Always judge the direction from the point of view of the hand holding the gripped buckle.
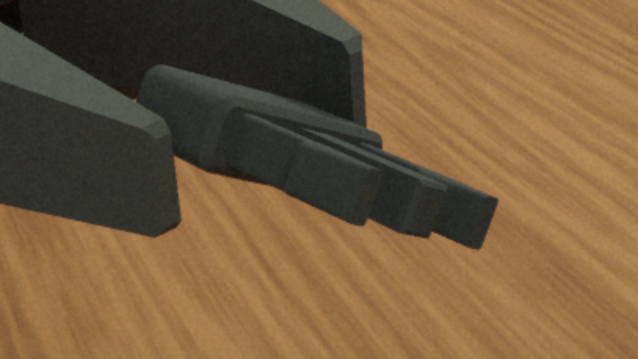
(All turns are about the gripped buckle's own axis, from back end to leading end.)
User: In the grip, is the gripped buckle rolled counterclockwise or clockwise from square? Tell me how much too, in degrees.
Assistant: Counterclockwise, 31°

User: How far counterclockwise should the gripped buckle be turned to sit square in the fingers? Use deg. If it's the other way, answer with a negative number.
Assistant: -31
